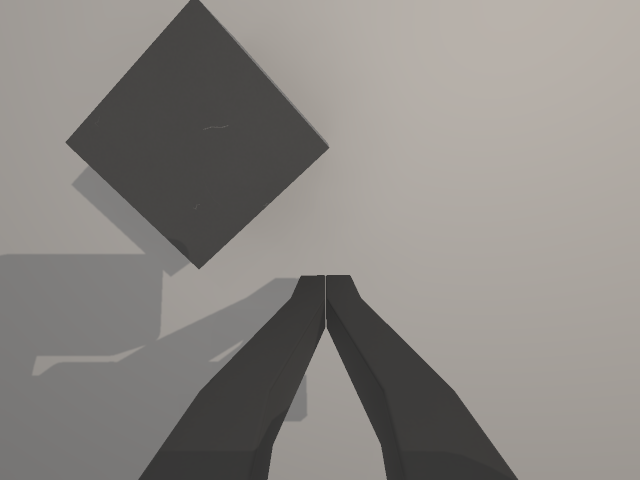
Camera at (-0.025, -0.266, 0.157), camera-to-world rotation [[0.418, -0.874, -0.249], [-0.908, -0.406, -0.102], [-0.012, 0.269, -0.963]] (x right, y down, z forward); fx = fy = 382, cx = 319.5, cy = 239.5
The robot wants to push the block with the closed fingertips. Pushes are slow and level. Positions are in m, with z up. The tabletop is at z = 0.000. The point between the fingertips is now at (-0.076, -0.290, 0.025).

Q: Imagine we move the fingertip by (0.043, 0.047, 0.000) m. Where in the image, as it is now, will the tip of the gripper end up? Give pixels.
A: (252, 124)

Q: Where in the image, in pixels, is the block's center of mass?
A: (220, 142)

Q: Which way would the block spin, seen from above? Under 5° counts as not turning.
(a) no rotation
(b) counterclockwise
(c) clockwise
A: b
